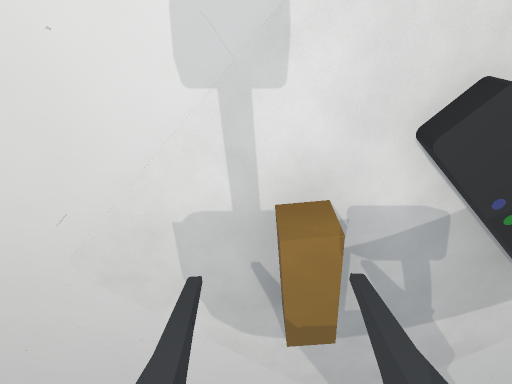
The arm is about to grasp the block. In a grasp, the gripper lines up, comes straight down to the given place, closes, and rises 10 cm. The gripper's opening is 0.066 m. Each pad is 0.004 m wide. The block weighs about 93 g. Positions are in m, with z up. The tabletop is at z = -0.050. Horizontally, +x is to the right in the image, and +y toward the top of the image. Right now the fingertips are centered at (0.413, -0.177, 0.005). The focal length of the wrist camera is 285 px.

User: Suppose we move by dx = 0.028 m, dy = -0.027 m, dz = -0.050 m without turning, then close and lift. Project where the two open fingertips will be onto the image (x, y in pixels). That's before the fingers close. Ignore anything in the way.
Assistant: (260, 247) and (362, 245)

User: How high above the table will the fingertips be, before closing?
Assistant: 0.005 m

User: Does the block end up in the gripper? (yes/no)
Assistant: yes
